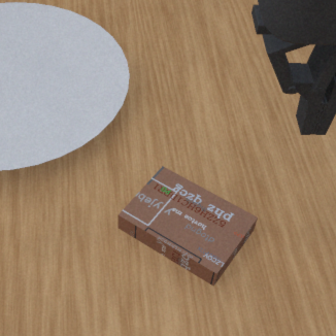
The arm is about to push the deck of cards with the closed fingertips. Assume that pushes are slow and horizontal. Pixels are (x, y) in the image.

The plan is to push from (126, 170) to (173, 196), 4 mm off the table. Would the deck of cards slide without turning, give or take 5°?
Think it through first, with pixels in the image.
In the image, it goes mostly right.
The center of mass is at (186, 222).
The push's line passes above the center of mass.
Pushing right, above the center of mass, turns it clockwise.
Answer: No
